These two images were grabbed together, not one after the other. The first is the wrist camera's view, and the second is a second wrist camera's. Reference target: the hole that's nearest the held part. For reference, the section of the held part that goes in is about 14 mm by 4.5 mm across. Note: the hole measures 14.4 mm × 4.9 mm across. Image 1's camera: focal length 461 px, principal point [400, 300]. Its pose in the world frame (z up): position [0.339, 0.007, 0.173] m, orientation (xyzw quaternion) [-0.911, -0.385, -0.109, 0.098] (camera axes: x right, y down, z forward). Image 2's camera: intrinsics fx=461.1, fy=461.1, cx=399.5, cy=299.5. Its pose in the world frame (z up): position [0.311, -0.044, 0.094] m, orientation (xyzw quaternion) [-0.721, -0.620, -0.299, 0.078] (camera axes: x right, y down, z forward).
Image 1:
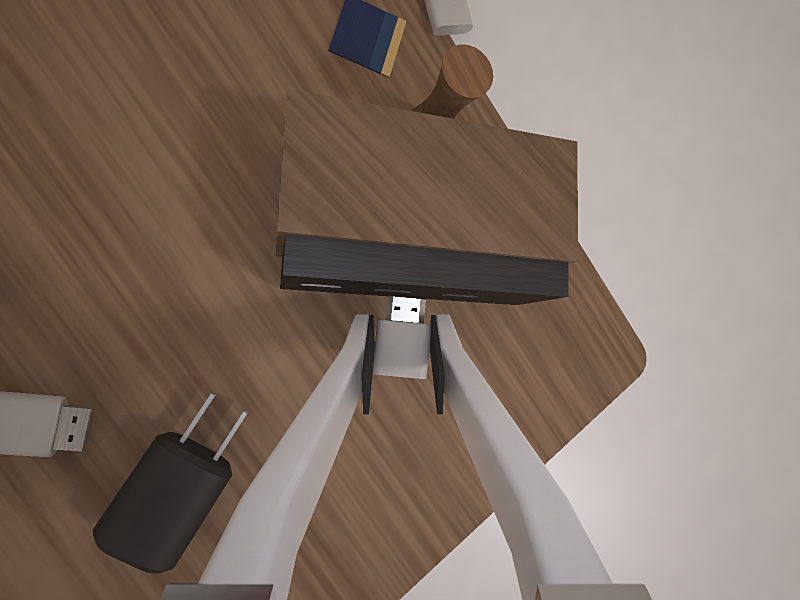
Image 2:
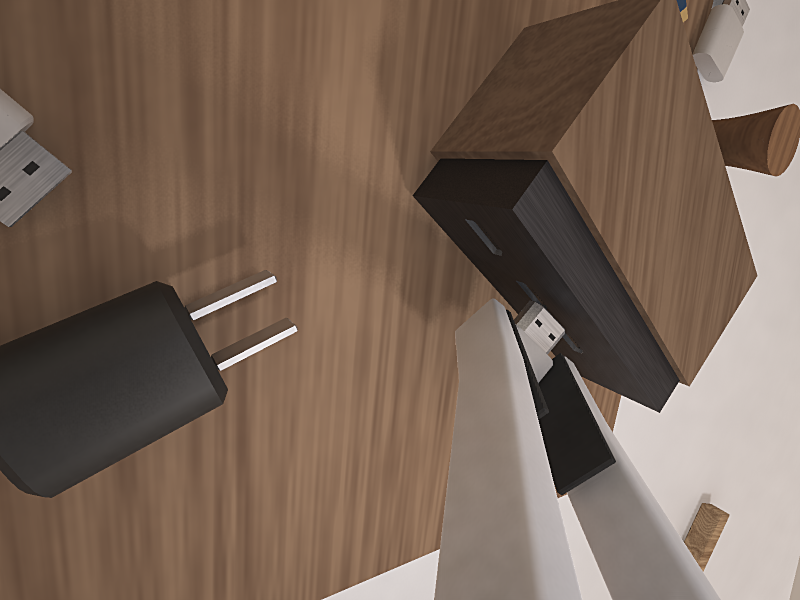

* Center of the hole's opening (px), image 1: [394, 290]
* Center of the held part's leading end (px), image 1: [406, 297]
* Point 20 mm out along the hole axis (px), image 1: [392, 344]
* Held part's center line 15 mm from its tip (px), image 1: [402, 338]
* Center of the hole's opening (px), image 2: [533, 296]
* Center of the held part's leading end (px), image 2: [550, 316]
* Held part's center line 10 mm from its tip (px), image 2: [527, 344]
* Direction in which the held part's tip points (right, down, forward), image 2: [0.65, -0.75, 0.08]
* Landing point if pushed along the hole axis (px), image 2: [555, 308]
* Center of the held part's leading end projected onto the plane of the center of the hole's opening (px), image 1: [407, 289]

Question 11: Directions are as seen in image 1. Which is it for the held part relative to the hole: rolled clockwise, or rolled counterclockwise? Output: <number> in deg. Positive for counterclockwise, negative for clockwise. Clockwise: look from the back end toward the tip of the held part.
16

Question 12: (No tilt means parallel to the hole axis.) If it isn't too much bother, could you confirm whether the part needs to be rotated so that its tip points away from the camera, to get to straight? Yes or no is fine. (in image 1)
Yes

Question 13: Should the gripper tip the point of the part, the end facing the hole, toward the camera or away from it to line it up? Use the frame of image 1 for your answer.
Away from it

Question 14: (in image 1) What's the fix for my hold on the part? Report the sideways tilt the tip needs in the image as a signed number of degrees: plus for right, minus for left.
-3°

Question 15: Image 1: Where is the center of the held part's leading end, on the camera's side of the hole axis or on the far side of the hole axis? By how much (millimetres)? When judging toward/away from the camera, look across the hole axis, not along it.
5.1 mm to the camera's side

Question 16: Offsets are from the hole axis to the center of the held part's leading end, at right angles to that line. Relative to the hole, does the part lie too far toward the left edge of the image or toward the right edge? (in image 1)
It lies too far toward the right edge.

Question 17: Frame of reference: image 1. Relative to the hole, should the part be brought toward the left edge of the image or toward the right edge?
It should be brought toward the left edge.
